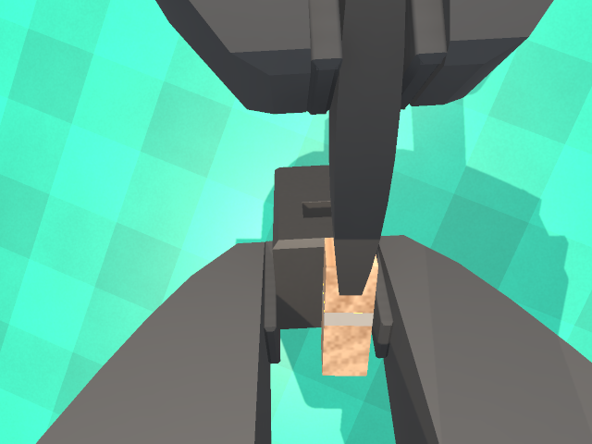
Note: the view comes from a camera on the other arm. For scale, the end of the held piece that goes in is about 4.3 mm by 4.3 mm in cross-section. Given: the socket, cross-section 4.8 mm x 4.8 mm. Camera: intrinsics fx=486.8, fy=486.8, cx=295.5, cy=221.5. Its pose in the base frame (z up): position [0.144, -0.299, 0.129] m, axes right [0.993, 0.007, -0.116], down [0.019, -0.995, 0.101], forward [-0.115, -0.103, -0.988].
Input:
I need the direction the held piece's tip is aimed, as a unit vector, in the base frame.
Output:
[-0.04, -0.91, -0.42]

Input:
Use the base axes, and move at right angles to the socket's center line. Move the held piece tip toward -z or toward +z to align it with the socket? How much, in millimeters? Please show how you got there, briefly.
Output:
Move to the right ≈ -2.8 mm, along [1.00, 0.03, -0.05]
Move further from the camera ≈ 31.2 mm, along [-0.06, 0.43, -0.90]
z: -2.8 × -0.05 + 31.2 × -0.9 = -27.9 mm
Final answer: -z, 27.9 mm

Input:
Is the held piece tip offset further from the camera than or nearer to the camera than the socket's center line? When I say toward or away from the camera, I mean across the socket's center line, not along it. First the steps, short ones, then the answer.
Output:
Tip at [342, 359], socket at [318, 209]
Gap along the axis ≈ 0.4 mm
Pushed straight in, it lands at [342, 362]
Its miss has a component of 146.5 px nearer to the camera
Scale that way ≈ 4.7 px/mm
Offset = 146.5 / 4.7 = 31.2 mm
Final answer: Nearer

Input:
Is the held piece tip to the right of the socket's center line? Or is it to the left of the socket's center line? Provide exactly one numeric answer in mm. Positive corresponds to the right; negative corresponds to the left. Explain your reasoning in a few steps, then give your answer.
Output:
Tip at [342, 359], socket at [318, 209]
Gap along the axis ≈ 0.4 mm
Pushed straight in, it lands at [342, 362]
Its miss has a component of 21.6 px to the right
Scale that way ≈ 7.86 px/mm
Offset = 21.6 / 7.86 = 2.7 mm
Final answer: +2.7

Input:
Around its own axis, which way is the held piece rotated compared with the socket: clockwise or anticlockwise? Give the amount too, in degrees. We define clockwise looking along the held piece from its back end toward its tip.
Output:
Clockwise, 2°

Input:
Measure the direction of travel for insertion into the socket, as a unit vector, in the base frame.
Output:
[0.00, -0.90, -0.43]

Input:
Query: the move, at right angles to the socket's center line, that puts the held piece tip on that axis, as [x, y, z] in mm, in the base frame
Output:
[-4.6, 13.2, -28.0]

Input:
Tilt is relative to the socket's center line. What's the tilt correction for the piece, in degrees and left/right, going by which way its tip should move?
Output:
2° right

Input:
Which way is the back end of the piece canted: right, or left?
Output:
It's canted right.

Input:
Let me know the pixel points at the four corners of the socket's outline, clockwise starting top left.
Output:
[302, 202], [332, 200], [335, 216], [303, 217]

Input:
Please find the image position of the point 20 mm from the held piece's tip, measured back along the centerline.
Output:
[355, 178]

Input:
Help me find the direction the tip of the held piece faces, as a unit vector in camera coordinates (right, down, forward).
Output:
[0.00, 0.86, 0.51]

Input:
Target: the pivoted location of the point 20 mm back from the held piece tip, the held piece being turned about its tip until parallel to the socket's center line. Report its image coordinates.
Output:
[344, 178]
